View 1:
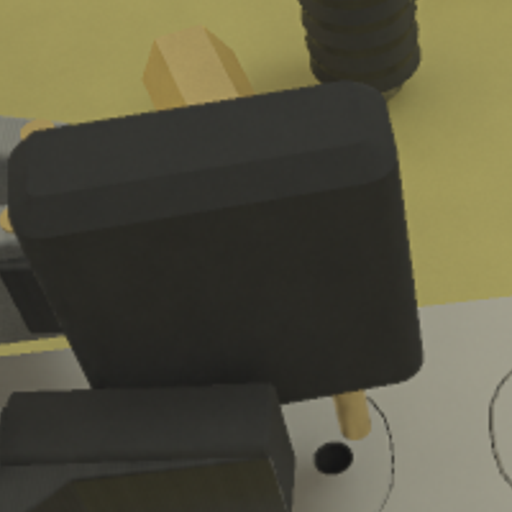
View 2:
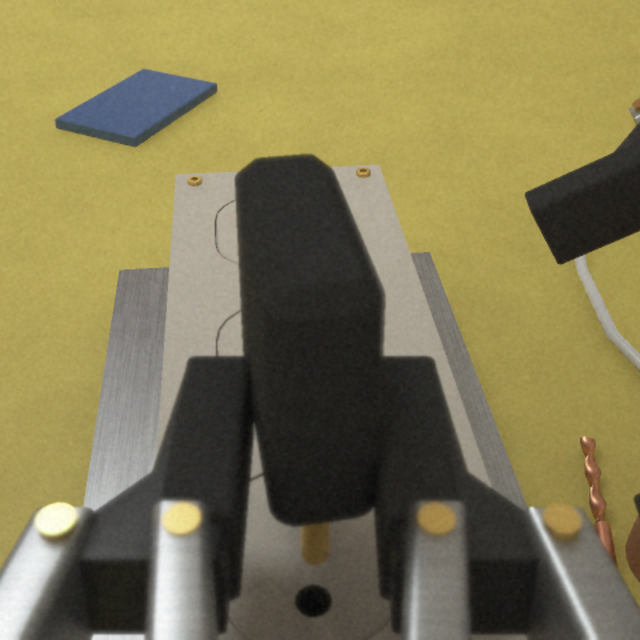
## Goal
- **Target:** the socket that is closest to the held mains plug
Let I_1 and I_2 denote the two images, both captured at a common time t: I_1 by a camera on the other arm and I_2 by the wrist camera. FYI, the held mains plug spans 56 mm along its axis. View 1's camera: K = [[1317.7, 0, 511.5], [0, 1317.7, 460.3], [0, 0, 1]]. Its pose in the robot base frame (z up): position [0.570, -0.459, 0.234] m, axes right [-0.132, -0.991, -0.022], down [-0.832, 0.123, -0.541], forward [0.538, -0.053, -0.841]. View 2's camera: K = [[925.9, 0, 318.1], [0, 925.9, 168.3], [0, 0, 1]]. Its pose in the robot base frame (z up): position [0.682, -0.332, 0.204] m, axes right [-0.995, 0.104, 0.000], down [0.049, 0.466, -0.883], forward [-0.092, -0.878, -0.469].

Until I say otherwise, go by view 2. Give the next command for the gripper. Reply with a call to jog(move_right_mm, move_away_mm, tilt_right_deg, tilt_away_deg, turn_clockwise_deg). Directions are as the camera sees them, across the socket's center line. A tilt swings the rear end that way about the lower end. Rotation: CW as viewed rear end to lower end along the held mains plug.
jog(0.4, -3.9, 0, 0, 4)
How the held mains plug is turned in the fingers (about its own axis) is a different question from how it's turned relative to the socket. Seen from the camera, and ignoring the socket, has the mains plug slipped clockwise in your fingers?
No
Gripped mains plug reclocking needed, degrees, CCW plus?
-10°
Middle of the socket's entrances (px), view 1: (265, 466)
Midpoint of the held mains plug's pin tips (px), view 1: (287, 442)
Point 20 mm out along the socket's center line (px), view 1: (237, 381)
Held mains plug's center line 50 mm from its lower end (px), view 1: (208, 178)
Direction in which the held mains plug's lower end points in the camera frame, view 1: [0.02, 0.54, 0.84]
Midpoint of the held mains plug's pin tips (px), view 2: (304, 507)
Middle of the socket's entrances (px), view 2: (307, 549)
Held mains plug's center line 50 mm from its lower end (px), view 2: (302, 248)
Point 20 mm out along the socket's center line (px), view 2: (306, 458)
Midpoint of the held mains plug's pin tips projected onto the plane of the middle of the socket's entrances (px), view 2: (305, 529)
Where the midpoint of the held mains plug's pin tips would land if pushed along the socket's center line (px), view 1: (293, 462)
